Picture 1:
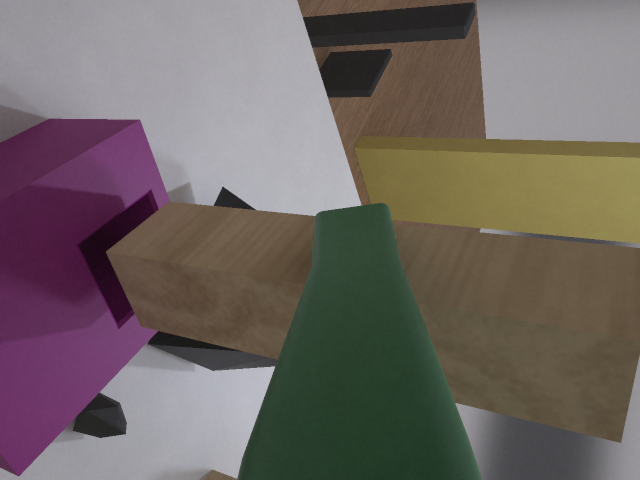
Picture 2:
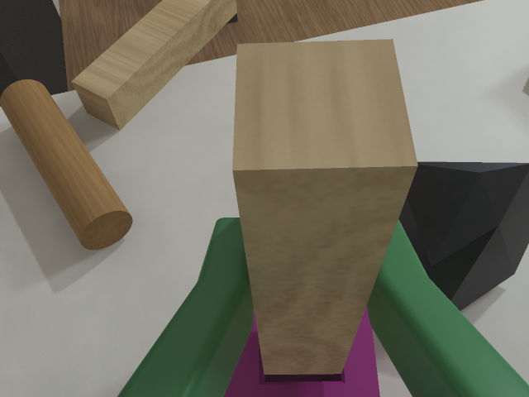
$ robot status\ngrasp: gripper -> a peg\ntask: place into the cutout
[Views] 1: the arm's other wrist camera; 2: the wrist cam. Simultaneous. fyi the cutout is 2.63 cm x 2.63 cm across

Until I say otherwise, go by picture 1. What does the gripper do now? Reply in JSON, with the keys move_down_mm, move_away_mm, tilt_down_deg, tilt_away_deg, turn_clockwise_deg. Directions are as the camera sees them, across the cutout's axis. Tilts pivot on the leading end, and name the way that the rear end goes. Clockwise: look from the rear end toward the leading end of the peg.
{"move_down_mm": -0.5, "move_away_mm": 0.5, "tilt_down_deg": 0, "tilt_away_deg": 0, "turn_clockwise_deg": 0}
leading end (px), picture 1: (155, 263)
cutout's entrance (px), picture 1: (135, 257)
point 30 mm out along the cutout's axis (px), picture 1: (222, 272)
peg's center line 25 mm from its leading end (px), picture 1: (230, 275)
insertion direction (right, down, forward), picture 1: [-0.89, -0.11, 0.44]
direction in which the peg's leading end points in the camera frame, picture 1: [-0.89, -0.11, 0.45]
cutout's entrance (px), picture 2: (300, 341)
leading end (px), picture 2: (301, 336)
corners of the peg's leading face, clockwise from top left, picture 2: (264, 301), (335, 300), (341, 373), (264, 374)
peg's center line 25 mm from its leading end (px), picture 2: (303, 309)
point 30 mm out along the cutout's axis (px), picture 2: (302, 311)
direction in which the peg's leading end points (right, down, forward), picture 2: [0.04, 0.53, 0.85]
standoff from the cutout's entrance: 8 mm
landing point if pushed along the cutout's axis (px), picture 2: (300, 343)
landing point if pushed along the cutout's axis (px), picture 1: (133, 259)
